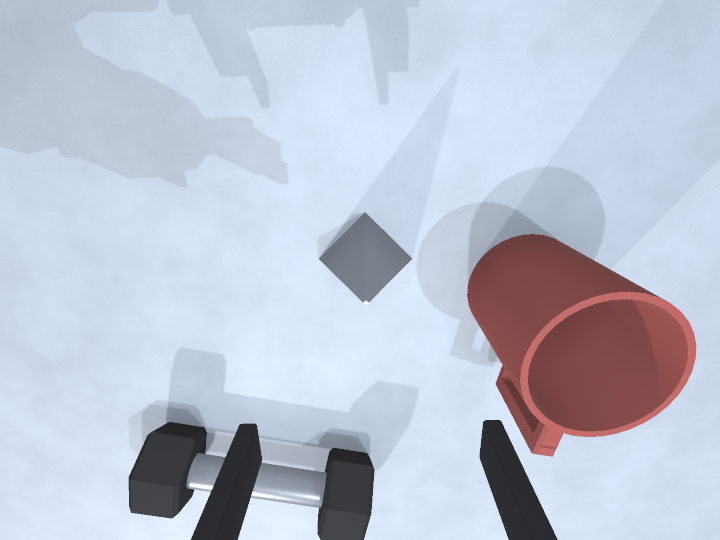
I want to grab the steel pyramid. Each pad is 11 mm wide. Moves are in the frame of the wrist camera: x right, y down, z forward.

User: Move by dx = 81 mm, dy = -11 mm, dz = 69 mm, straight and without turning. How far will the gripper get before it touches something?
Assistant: All the way

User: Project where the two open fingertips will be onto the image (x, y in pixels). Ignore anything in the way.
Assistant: [497, 338] and [621, 336]

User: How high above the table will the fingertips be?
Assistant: 105 mm
